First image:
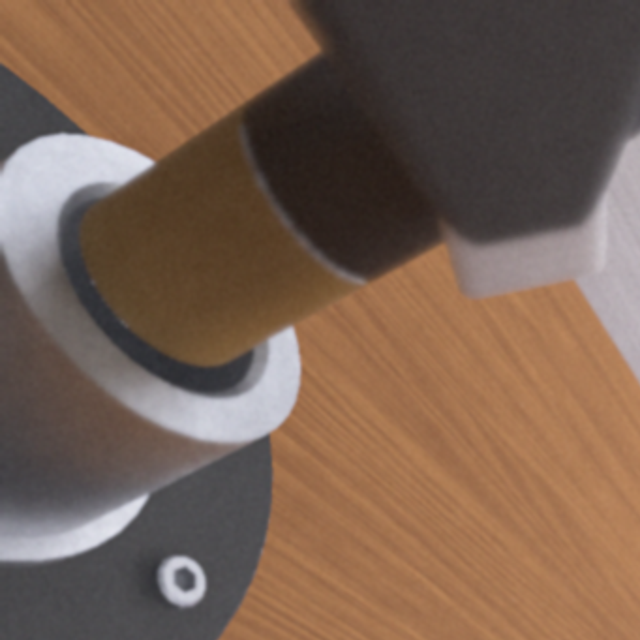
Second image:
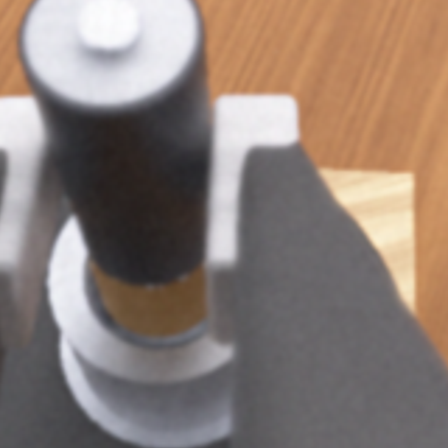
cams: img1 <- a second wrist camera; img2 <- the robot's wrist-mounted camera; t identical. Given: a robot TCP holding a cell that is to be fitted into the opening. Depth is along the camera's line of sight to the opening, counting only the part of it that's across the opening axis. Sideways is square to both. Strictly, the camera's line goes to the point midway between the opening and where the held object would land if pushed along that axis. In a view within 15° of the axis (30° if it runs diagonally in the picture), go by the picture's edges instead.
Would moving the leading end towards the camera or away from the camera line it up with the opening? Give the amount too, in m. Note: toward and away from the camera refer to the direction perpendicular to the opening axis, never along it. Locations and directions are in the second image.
Away, 0.0010 m
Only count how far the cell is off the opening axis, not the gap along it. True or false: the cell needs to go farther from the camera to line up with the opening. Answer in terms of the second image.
True
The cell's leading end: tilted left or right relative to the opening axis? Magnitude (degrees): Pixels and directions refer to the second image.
0°
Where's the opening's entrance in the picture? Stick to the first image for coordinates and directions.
(177, 292)
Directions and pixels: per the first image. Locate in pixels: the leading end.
(167, 285)
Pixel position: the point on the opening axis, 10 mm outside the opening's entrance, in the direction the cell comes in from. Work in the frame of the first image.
(273, 235)
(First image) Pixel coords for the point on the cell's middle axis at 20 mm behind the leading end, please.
(370, 162)
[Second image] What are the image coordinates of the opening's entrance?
(162, 271)
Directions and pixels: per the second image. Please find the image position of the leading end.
(161, 278)
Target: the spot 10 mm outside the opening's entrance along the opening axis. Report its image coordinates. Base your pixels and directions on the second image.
(155, 235)
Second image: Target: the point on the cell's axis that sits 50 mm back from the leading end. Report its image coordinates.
(110, 31)
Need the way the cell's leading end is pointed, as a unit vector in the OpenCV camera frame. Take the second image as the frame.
[0.01, 0.53, 0.85]
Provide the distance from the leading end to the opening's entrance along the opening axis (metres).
0.0002 m
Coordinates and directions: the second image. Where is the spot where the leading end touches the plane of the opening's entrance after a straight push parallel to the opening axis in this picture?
(161, 279)
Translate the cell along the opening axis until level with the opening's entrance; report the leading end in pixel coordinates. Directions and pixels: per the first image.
(166, 285)
